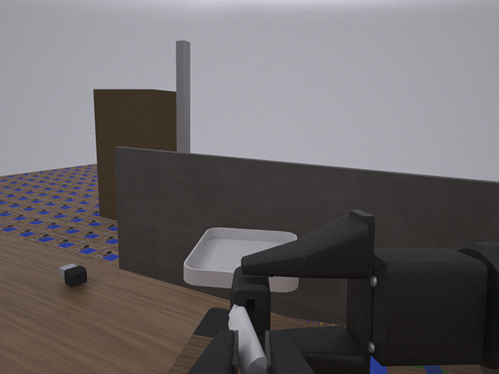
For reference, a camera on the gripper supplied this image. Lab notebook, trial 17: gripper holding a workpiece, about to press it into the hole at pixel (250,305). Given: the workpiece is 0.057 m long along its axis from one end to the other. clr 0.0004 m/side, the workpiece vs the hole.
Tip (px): [234, 310]
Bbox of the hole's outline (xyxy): [245, 299, 255, 312]
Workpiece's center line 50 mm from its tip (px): [252, 363]
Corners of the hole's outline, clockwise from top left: [245, 299], [255, 299], [254, 312], [245, 312]
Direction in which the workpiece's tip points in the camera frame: [-0.15, -0.01, 0.99]
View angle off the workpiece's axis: 20.5°
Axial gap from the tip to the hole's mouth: 2 mm
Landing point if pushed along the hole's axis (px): [234, 309]
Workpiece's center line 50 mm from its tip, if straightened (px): [227, 373]
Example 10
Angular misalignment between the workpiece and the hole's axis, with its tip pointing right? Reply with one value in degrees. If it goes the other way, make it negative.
-9.2
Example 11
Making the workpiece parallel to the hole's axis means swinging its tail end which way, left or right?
Left
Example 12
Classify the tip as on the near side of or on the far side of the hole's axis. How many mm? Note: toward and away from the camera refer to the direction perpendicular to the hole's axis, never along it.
Far side, 2 mm
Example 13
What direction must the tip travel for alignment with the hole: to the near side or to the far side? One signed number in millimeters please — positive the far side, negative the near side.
-2
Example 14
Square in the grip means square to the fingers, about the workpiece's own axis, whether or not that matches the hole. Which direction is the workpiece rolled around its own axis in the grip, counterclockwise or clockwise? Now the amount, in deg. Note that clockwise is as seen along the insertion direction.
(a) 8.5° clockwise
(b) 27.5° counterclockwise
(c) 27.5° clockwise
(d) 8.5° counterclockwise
c
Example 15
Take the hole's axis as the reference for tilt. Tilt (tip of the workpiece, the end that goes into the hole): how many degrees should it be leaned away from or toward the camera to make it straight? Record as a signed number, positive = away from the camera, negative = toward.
-4.3°
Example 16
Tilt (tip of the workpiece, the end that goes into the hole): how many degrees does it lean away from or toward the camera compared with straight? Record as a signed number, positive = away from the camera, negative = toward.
4.3°
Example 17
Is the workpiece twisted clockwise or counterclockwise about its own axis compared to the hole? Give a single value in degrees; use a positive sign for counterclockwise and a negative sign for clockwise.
-27.8
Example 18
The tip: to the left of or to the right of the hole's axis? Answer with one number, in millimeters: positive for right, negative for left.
-7
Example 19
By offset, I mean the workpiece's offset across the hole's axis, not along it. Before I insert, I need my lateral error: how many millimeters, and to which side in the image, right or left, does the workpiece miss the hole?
7 mm, left
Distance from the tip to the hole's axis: 7 mm
